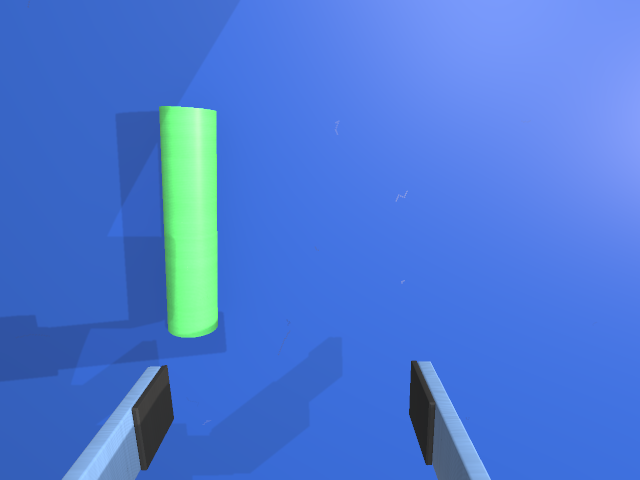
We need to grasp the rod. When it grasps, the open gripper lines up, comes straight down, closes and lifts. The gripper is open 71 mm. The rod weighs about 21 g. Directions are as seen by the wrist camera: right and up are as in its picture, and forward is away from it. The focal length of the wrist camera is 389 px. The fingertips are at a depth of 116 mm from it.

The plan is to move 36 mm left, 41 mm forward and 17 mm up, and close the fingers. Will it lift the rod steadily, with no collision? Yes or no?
Yes

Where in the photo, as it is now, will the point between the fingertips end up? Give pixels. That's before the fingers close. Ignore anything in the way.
[209, 307]

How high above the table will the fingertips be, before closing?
6 mm

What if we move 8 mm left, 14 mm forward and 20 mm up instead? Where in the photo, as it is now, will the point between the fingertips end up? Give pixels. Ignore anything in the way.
[268, 312]

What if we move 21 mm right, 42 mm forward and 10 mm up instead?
[349, 324]
